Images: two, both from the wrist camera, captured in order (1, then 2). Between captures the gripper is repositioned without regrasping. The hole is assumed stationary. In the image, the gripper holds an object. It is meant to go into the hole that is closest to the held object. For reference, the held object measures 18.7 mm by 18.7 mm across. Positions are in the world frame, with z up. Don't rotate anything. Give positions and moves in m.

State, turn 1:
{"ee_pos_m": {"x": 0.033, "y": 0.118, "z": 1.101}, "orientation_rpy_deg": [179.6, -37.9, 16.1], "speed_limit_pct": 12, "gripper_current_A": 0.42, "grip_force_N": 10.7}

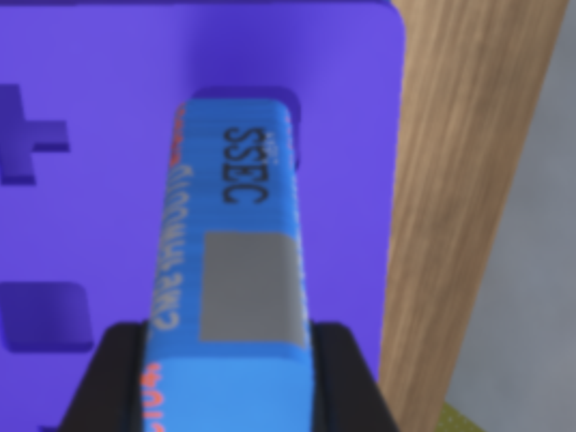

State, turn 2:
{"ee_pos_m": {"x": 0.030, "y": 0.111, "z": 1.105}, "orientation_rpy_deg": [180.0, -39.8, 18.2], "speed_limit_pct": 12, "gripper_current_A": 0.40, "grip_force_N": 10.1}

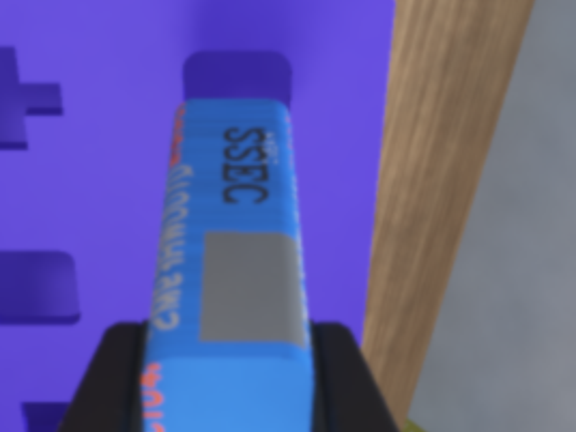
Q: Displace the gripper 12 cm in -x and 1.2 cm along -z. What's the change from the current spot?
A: {"x": -0.120, "y": 0.000, "z": -0.012}
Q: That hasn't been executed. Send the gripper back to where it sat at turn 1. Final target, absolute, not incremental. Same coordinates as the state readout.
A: {"x": 0.033, "y": 0.118, "z": 1.101}
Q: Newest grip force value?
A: 10.1 N
